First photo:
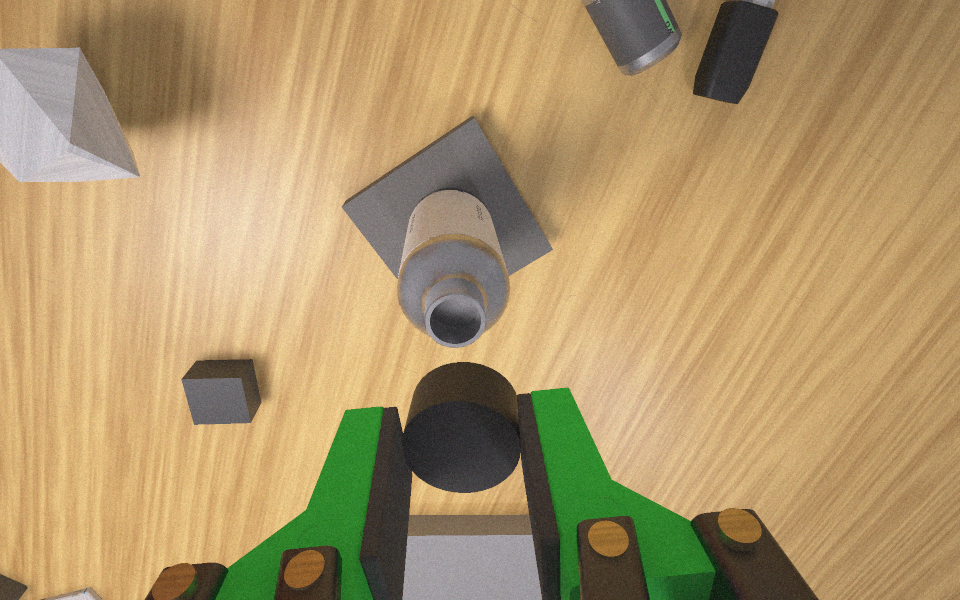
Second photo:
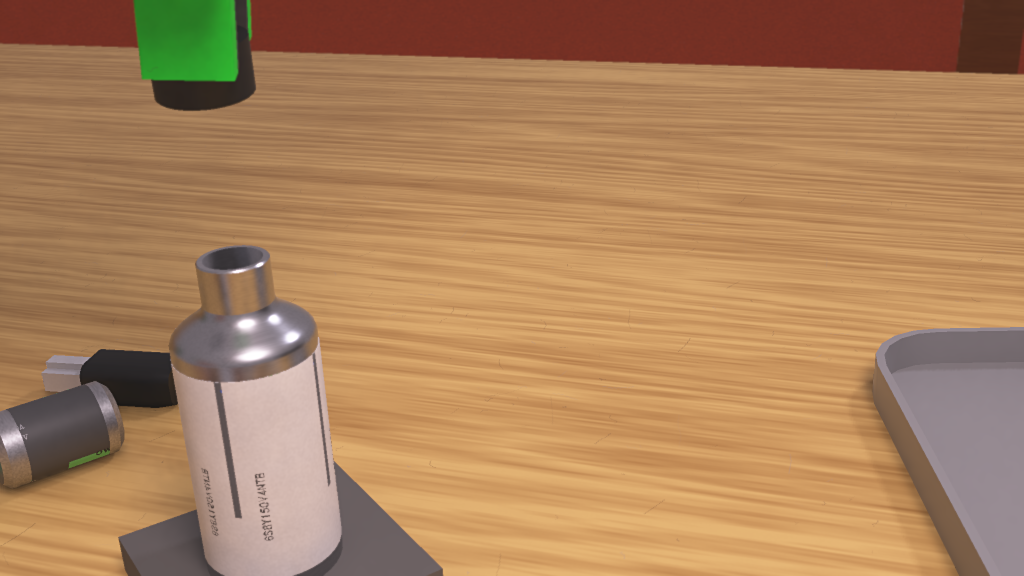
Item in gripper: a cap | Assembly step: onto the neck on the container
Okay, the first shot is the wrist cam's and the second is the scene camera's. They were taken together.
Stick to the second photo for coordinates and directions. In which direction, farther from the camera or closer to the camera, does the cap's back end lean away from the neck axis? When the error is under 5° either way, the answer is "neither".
closer
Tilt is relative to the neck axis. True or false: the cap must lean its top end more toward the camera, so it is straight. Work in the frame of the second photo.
False
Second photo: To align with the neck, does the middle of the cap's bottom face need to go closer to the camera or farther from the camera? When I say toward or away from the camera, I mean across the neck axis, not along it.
closer
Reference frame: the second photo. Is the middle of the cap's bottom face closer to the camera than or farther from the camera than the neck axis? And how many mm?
1.2 mm farther
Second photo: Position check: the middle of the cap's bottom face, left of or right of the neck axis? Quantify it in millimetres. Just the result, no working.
0.5 mm left
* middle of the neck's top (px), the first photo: x=455, y=321
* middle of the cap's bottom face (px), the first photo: x=465, y=405
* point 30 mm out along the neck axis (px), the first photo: x=459, y=391
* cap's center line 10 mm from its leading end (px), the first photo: x=461, y=442
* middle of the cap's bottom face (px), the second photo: x=205, y=93
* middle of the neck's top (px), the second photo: x=232, y=258
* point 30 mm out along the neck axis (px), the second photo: x=212, y=122
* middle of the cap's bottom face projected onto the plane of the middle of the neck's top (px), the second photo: x=229, y=256
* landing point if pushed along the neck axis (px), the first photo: x=459, y=318
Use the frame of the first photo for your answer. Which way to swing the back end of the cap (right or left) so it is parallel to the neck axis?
right
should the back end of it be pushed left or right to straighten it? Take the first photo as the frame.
right
